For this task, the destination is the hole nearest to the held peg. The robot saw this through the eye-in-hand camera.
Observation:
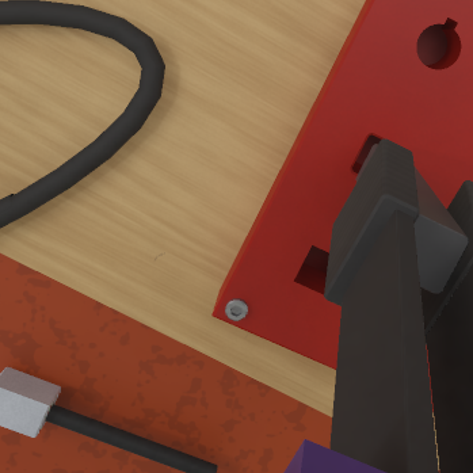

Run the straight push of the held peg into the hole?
Yes. It's lined up and straight, so push it straight in.
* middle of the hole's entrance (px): (379, 161)
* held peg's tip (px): (383, 171)
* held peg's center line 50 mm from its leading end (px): (409, 221)
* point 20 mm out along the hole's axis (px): (386, 176)
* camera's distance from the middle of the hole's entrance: 21.2 cm
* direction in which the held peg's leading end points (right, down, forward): [-0.10, -0.18, 0.98]

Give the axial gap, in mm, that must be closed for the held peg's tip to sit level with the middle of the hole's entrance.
Can't tell exactly from nearly end-on: probably 0 to 21 mm. A side view would settle it.
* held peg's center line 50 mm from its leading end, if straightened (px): (409, 221)
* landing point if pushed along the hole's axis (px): (378, 161)
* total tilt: 0°
